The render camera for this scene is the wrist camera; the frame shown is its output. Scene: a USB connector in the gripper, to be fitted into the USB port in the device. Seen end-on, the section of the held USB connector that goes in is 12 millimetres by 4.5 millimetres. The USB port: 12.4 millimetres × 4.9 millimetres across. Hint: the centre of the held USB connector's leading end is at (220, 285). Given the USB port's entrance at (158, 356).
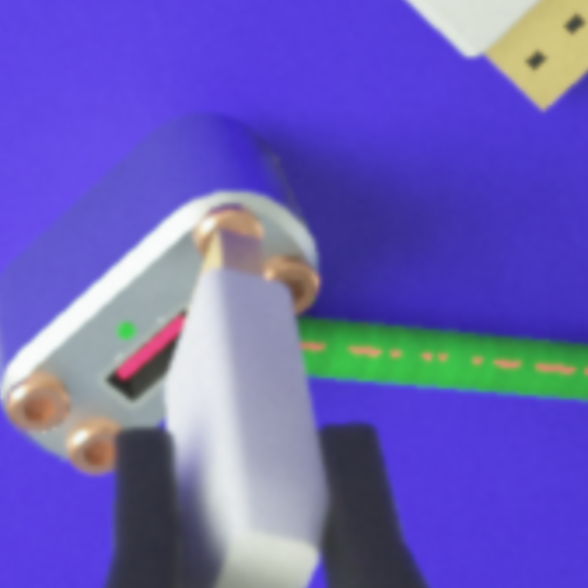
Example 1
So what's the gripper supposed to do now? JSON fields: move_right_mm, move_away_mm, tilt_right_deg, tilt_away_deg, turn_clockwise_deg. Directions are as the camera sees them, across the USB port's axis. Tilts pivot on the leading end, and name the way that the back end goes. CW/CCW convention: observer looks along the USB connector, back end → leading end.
{"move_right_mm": -8.3, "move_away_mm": 12.5, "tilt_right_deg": 6, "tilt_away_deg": 9, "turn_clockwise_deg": 30}
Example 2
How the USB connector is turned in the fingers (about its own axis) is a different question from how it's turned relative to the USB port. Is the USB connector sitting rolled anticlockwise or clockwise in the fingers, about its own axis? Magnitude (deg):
Clockwise, 17°
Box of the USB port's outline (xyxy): [102, 307, 215, 403]
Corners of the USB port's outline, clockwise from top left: (102, 379), (185, 307), (215, 332), (133, 403)
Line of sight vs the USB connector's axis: 26°
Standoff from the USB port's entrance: 8.8 mm
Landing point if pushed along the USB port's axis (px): (205, 239)
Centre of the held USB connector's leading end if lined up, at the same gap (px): (172, 404)
